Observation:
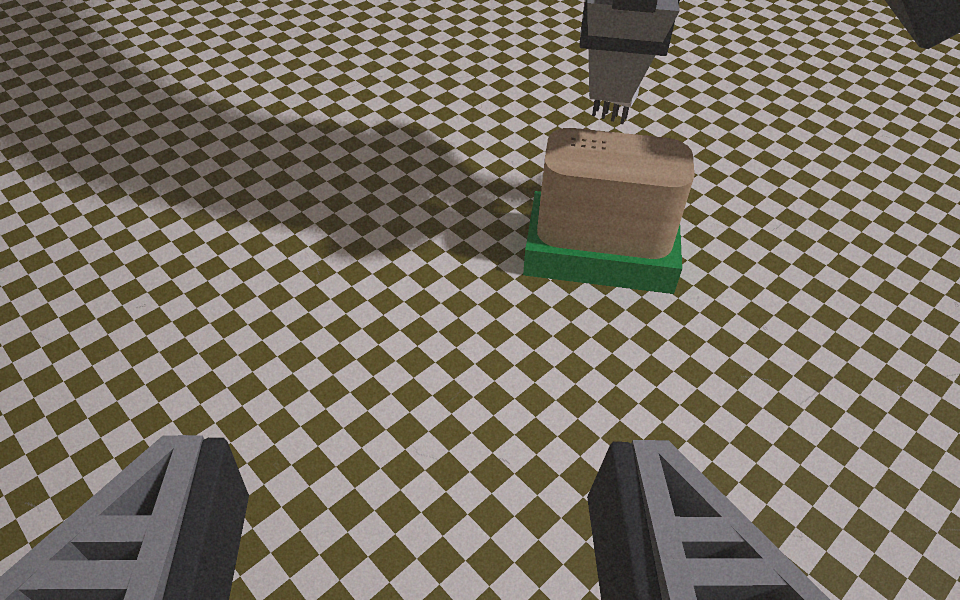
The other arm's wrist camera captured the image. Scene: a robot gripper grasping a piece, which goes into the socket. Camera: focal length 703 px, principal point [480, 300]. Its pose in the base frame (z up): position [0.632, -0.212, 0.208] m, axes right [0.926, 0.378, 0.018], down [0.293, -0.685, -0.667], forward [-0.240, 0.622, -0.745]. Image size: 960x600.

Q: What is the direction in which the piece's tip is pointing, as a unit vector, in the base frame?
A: [0.00, 0.00, -1.00]

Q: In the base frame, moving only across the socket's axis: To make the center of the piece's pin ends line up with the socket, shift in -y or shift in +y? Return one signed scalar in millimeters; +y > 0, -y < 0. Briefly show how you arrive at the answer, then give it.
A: Move right ≈ -5.7 mm, along [0.98, 0.18, 0.00]
Move away from the camera ≈ -11.3 mm, along [-0.18, 0.98, 0.00]
y: -5.7 × 0.18 + -11.3 × 0.98 = -12.1 mm
Answer: -12.1

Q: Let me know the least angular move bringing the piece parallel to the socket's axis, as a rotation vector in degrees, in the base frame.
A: [0, 0, 0]

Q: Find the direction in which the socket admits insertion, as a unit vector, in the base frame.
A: [0.00, 0.00, -1.00]

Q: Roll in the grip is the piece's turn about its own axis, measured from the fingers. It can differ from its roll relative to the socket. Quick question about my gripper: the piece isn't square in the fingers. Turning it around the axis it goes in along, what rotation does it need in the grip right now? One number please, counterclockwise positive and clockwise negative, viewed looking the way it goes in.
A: 17°

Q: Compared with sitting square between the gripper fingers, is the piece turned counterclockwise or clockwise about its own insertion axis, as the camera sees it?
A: Clockwise

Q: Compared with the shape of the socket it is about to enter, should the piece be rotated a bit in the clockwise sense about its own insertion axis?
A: No

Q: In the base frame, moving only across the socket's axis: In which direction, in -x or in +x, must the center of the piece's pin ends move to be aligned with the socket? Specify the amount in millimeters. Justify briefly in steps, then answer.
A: Move right ≈ -5.7 mm, along [0.98, 0.18, 0.00]
Move away from the camera ≈ -11.3 mm, along [-0.18, 0.98, 0.00]
x: -5.7 × 0.98 + -11.3 × -0.18 = -3.6 mm
Answer: -x, 3.6 mm

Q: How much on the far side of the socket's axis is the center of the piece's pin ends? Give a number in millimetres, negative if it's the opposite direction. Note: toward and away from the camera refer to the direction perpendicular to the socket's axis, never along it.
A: 11.3

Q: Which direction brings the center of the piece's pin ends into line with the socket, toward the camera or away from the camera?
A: Toward

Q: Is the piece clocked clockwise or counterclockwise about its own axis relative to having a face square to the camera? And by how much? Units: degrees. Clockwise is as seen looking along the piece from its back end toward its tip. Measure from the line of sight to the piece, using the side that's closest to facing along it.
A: Clockwise, 13°
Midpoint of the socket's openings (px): [588, 143]
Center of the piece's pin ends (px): [609, 116]
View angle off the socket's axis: 55°
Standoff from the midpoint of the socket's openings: 4.3 mm
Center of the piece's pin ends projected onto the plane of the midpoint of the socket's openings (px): [607, 127]
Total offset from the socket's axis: 12.6 mm
